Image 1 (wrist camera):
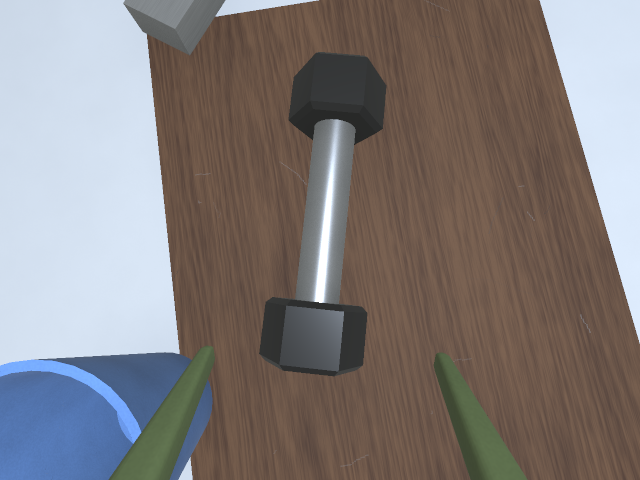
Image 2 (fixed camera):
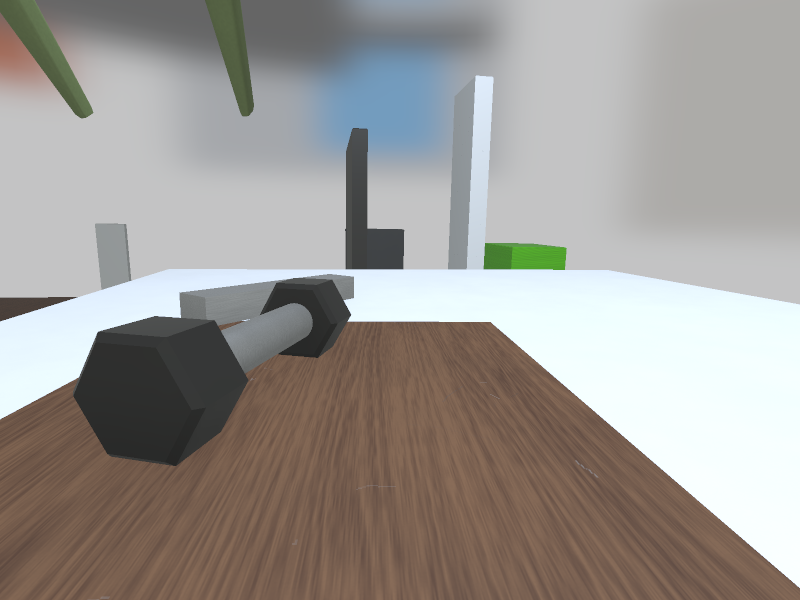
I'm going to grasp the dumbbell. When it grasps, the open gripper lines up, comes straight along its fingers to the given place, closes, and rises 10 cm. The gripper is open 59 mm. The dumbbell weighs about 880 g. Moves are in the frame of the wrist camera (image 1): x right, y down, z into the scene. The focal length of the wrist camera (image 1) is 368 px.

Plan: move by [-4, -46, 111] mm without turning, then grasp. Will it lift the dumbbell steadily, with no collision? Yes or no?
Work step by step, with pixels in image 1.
Open fingertips: [263, 212] and [366, 215]
Their height above the table: 22 mm
Way in: clear.
The fingers overlap it by 20 mm from their tips.
Width at the pads: 24 mm
Once gripped, the pads press on it about 5° from head-on.
Weight: about 880 g
Center of mass: [326, 212]
The pads can hold that.
Answer: Yes

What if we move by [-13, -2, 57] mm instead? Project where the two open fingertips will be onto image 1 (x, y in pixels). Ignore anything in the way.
[221, 307] and [361, 311]

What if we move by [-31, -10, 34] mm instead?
[154, 296] and [318, 301]

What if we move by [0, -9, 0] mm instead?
[214, 320] and [434, 326]

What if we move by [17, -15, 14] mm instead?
[283, 292] and [477, 297]
